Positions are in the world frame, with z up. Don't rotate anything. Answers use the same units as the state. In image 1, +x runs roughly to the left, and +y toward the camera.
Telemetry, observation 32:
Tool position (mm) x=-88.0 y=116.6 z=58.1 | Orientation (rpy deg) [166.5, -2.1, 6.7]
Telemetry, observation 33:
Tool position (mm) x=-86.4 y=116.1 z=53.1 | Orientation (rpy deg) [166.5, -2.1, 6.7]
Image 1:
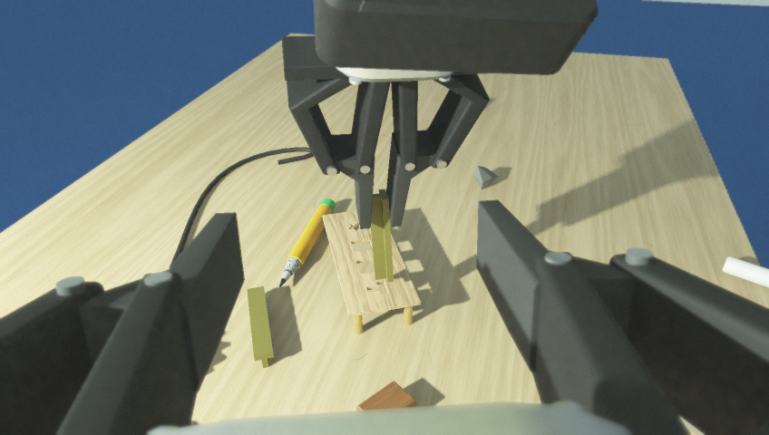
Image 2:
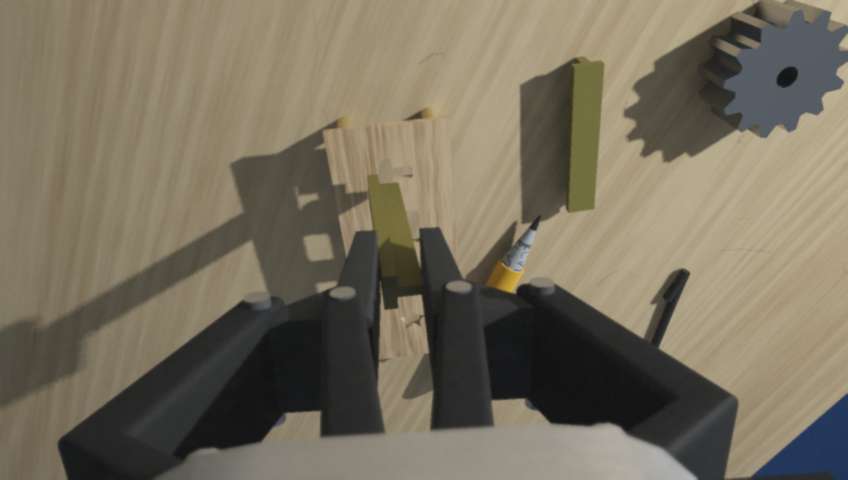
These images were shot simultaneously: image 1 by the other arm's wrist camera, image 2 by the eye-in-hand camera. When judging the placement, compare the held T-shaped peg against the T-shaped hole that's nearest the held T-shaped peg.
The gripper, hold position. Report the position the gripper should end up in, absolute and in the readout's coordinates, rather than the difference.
x=-86.4 y=116.1 z=53.1

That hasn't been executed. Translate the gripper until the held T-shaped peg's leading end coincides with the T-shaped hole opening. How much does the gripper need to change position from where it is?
x=4.0 y=2.2 z=-6.1
